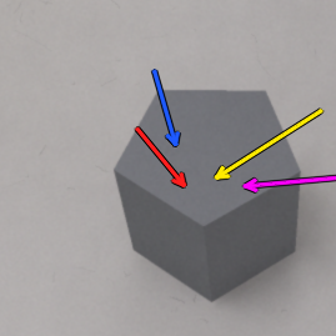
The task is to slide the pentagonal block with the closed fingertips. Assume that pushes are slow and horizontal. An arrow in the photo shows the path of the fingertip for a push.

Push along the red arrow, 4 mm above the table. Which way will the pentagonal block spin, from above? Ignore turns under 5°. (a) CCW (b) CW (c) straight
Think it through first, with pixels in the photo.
The push goes from (137, 129) to (183, 185).
In the photo, it goes mostly down.
The center of mass is at (212, 190). Projected to the push's height, it's at (214, 221).
The push's line passes through the center of mass.
Pushing down, through the center of mass, slides it with almost no turn.
Answer: c
